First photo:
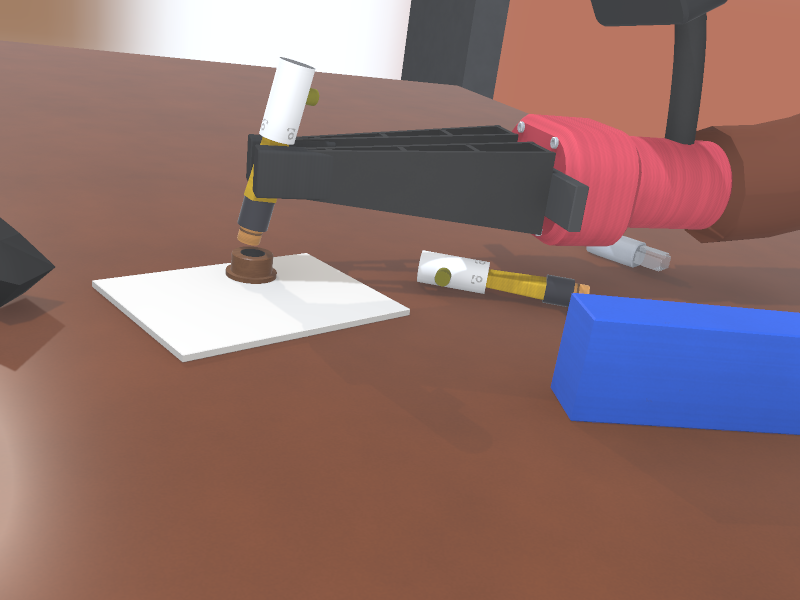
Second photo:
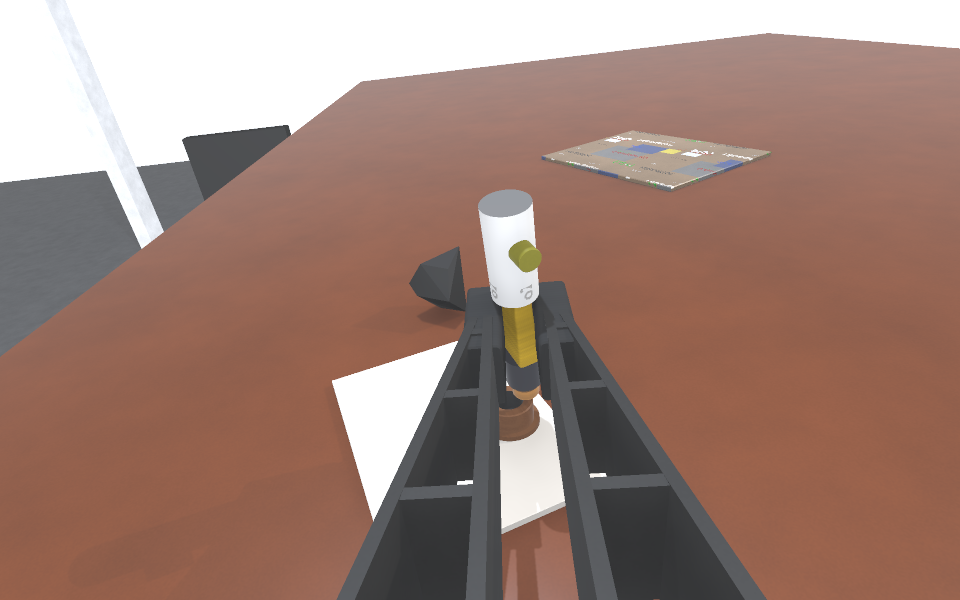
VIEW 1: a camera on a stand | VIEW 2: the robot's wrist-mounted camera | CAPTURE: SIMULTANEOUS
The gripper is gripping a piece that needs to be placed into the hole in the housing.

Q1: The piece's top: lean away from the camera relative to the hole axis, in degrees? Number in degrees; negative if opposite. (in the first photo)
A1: 0
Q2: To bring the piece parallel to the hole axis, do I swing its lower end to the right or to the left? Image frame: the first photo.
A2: Right
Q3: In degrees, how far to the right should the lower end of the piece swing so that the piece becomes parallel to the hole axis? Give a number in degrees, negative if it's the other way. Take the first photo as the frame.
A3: 11
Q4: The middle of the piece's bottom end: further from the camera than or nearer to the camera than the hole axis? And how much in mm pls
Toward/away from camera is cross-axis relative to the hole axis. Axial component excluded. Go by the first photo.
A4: Further, 6 mm
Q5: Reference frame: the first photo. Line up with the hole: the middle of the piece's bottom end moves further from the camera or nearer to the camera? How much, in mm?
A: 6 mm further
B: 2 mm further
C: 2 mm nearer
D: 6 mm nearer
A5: D
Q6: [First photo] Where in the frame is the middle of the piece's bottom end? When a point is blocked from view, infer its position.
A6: (248, 241)
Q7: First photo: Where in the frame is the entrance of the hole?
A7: (252, 252)
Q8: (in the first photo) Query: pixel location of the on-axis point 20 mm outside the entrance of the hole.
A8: (256, 206)
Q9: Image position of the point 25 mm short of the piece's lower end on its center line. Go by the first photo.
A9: (263, 185)
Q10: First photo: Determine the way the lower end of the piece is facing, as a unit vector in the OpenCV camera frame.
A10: [-0.31, 0.90, 0.32]
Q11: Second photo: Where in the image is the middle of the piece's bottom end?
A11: (526, 390)
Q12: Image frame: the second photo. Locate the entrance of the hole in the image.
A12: (509, 400)
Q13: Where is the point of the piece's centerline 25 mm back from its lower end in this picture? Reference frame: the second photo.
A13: (520, 340)
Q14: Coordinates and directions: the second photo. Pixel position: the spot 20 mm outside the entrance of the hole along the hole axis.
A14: (504, 354)
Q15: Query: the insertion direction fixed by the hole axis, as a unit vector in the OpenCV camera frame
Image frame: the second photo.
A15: [0.11, 0.87, 0.49]
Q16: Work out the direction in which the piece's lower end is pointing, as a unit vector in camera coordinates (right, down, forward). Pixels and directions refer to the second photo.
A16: [0.13, 0.76, 0.64]
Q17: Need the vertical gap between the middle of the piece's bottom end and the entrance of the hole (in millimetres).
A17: 3 mm
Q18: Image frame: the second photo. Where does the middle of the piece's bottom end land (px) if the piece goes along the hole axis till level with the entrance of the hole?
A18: (526, 396)
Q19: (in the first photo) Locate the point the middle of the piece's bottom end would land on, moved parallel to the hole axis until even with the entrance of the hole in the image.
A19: (247, 247)
